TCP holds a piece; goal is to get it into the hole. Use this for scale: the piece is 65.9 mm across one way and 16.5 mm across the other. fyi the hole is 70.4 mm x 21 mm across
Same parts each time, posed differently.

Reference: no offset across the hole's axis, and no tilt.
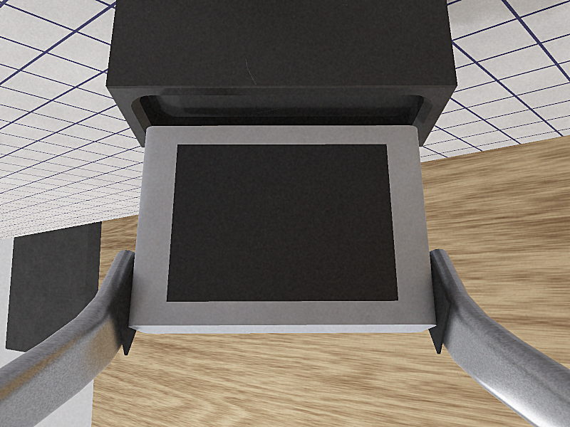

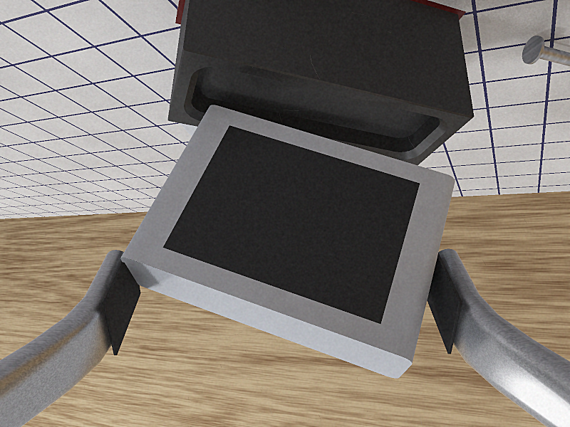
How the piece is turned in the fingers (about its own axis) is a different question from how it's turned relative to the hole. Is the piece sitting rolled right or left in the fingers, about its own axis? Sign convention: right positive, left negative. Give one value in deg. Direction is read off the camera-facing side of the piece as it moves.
+1
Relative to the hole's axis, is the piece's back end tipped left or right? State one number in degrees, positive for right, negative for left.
-18
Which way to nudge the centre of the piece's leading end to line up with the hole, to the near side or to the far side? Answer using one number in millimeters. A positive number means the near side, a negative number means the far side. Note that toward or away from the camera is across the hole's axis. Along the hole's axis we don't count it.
-3.3
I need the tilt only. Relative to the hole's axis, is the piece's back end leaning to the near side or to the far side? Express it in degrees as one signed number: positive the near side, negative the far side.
+8
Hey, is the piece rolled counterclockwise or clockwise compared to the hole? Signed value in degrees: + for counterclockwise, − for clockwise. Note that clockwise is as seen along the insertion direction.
+18
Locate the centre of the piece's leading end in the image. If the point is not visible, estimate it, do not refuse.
(325, 158)
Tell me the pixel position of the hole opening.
(318, 119)
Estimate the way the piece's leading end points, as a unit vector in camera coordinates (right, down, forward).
[0.34, -0.81, 0.48]
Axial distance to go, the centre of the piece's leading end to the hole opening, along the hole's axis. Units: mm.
14.6 mm
